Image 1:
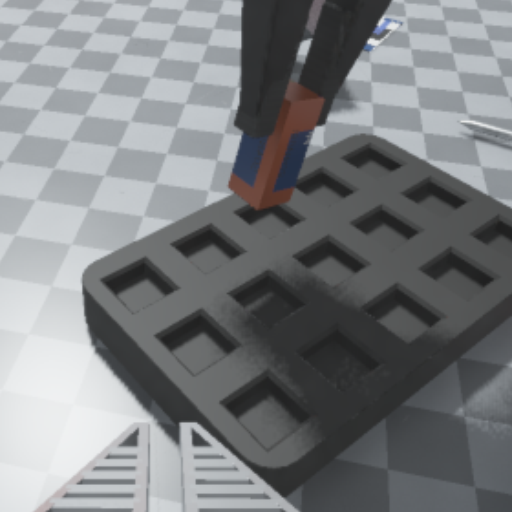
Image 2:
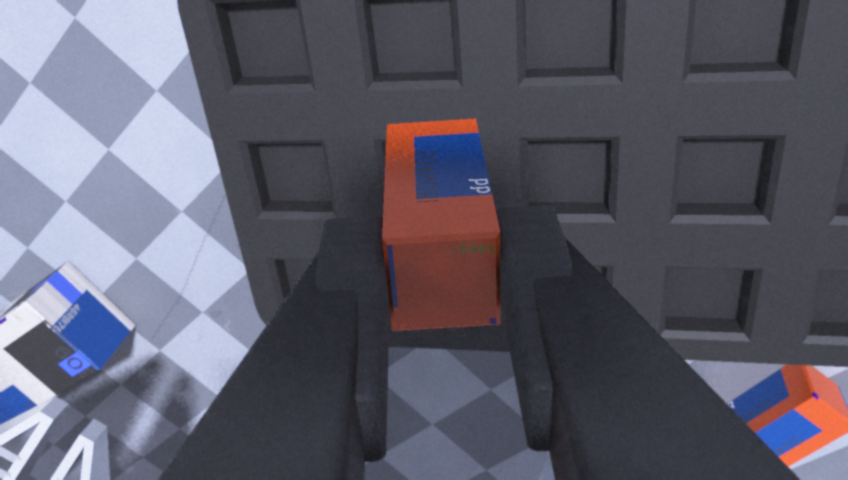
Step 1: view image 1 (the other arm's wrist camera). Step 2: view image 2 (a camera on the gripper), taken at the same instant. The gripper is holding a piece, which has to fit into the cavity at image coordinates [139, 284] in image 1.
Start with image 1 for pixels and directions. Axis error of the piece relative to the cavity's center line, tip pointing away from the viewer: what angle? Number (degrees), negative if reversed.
-8

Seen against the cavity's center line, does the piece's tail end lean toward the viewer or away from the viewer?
away

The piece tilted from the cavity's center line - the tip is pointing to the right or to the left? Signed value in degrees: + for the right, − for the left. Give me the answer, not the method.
-9

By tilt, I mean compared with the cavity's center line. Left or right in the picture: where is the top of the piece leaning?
Right

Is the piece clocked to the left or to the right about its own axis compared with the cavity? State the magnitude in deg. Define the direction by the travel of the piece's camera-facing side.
left, 2°

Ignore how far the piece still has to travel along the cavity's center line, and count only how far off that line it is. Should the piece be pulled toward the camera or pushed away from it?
pulled

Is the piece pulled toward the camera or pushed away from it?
pushed

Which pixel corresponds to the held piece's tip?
(258, 195)

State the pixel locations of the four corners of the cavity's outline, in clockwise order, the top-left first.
(104, 280), (144, 259), (175, 287), (133, 310)

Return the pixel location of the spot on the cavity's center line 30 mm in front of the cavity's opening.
(139, 217)

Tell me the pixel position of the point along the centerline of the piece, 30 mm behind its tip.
(283, 114)

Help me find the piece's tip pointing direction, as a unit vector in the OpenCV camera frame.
[-0.17, 0.81, 0.56]

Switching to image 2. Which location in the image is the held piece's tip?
(433, 160)

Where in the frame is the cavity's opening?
(261, 46)

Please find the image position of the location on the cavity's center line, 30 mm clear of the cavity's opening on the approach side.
(200, 100)

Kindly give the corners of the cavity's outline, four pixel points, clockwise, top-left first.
(211, 5), (293, 1), (308, 85), (231, 87)

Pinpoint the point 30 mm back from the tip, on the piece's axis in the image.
(441, 253)

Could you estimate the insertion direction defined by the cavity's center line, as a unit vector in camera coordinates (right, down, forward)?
[0.17, -0.53, 0.83]

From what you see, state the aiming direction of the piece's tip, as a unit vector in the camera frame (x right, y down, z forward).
[-0.03, -0.53, 0.85]

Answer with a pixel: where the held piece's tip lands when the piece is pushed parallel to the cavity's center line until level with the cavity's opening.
(456, 99)

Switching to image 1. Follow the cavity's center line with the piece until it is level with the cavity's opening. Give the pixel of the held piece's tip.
(249, 257)
